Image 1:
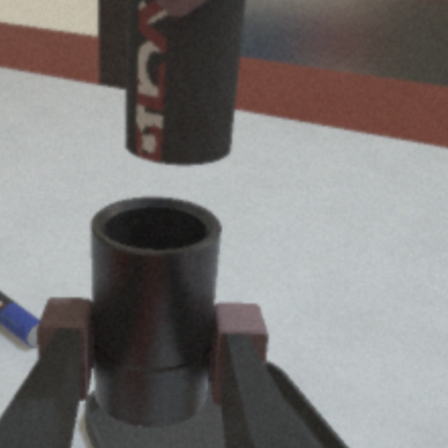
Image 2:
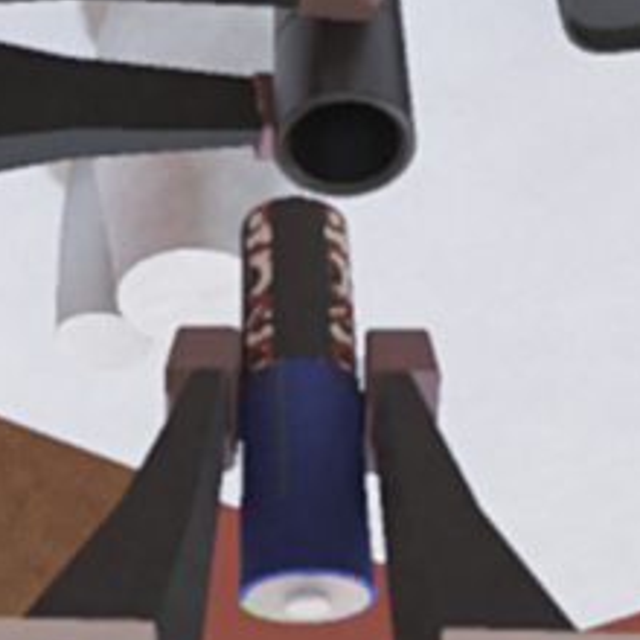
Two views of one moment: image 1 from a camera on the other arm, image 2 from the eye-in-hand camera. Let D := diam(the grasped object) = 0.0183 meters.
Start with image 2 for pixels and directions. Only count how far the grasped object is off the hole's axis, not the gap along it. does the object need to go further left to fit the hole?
no
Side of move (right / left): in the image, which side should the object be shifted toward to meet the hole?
Right
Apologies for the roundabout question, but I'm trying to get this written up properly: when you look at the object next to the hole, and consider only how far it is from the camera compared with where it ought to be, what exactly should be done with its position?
Move it closer to the camera
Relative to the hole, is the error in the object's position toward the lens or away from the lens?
Away from the lens
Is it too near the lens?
No
